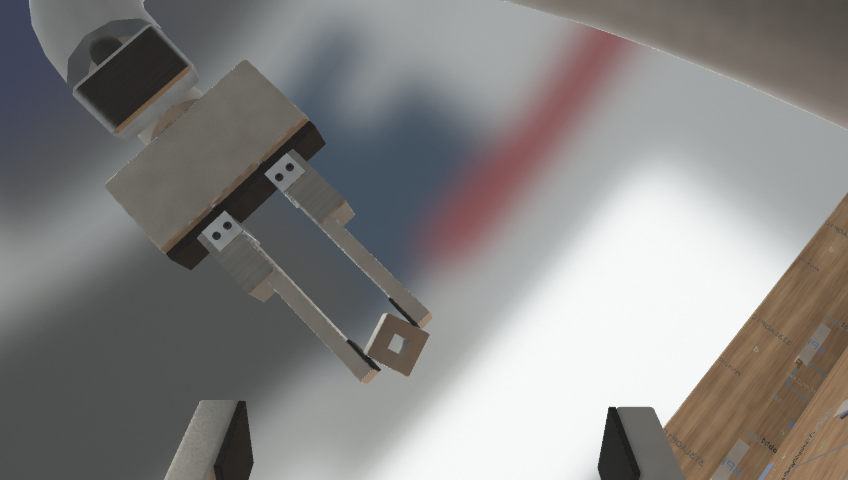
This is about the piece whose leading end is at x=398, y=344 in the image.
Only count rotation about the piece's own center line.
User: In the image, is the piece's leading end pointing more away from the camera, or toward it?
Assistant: Toward

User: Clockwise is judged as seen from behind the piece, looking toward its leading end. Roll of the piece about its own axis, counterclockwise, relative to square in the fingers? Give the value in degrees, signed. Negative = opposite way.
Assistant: -18

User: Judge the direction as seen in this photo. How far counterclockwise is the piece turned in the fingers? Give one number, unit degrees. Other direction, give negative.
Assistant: 18
